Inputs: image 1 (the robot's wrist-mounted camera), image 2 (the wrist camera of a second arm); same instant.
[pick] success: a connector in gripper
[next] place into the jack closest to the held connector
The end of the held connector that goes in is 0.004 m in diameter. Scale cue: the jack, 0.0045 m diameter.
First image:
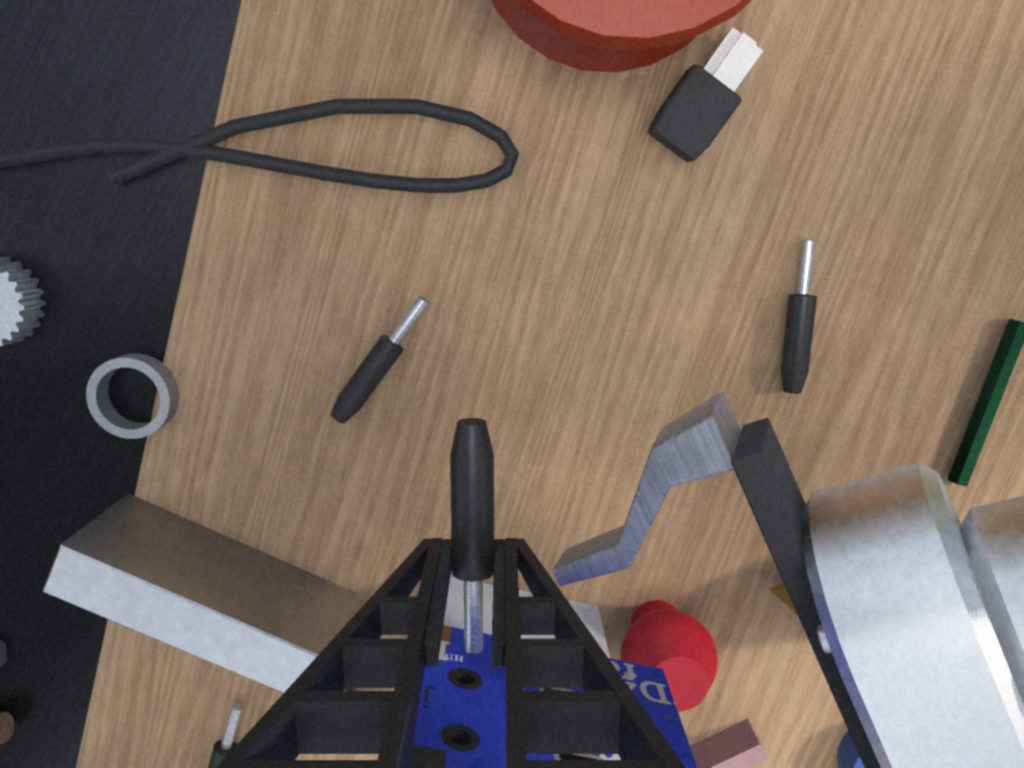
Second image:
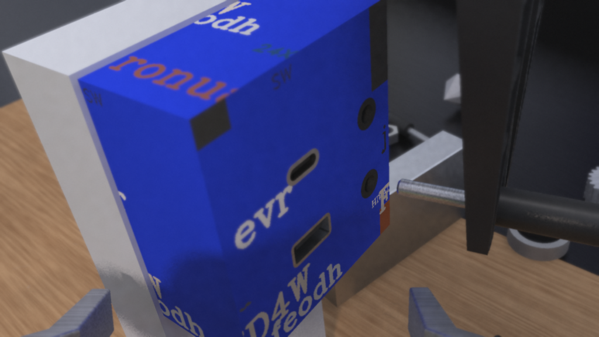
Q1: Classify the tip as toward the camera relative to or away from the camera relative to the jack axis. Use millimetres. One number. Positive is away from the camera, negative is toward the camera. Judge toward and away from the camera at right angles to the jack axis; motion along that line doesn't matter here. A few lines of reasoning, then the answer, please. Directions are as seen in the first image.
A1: The first image: tip at (473, 650), jack at (465, 678)
The second image: tip at (398, 186), jack at (369, 183)
Let g be the gap along the axis, d the offset away from the first image's camera, and s the offset to the right in the first image
s ≈ 0.5 mm
In the first image it looks 5.7 mm out along the axis: 0.85 g + 0.53 d = 5.7
In the second image it looks -1.7 mm across the axis (down is positive): 0.79 d + 0.61 s = -1.7
Solving: g = 8.3 mm, d = -2.5 mm
Final answer: -2.5

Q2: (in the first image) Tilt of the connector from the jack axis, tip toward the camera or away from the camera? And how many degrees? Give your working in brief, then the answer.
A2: If it were straight, the connector would be seen about 60° from end-on
It's seen about 59° from end-on
Its tail end leans 60 - 59 = 1° toward the camera, so its tip points away from the camera
Final answer: 1° away

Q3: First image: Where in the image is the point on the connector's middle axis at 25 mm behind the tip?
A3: (472, 540)

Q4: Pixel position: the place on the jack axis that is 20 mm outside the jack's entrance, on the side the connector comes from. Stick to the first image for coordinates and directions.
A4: (484, 595)

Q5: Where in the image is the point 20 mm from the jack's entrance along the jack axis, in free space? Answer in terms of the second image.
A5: (443, 210)

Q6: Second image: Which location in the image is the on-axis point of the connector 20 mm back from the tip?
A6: (484, 203)

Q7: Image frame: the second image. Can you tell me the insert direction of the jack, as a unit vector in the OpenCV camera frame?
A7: [-0.78, -0.29, 0.55]

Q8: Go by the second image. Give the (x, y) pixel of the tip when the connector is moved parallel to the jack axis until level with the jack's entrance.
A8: (368, 175)

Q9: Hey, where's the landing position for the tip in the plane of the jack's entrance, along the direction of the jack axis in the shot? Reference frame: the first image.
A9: (465, 685)
